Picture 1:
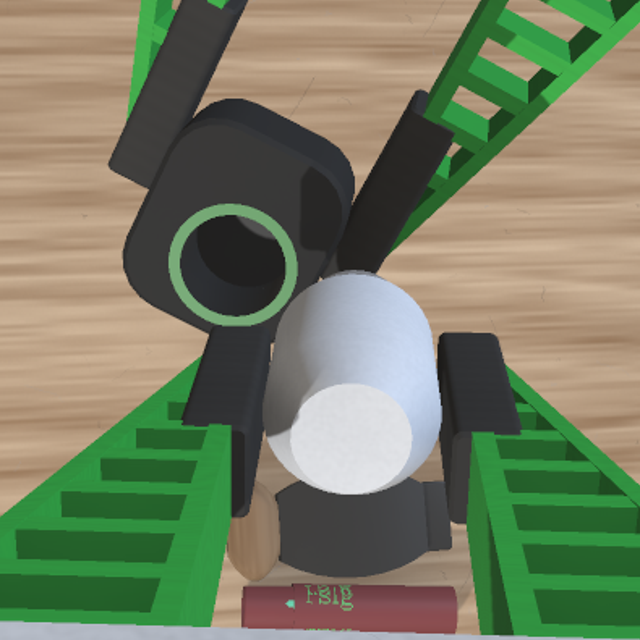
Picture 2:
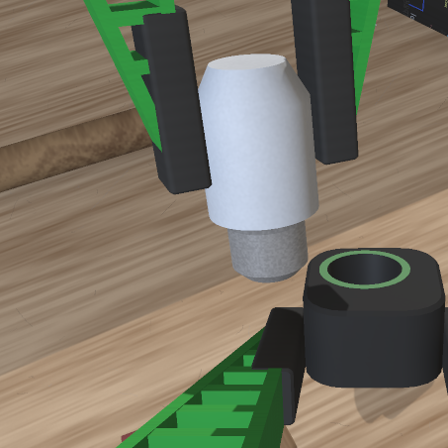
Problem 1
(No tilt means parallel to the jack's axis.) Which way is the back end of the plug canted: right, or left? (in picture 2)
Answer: It's canted left.
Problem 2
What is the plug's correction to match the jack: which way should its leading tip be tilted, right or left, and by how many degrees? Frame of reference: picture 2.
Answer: Left, 3 degrees
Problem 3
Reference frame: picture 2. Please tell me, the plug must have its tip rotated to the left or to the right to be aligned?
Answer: To the left.
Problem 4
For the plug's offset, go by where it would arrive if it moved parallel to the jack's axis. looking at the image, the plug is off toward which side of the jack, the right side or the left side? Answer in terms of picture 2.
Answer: the left side
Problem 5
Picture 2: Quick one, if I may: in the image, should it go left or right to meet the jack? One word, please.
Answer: right
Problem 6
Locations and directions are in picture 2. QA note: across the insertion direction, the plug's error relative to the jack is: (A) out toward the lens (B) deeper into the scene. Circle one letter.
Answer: A
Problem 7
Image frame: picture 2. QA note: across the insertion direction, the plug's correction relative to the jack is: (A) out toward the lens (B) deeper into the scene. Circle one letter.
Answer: B
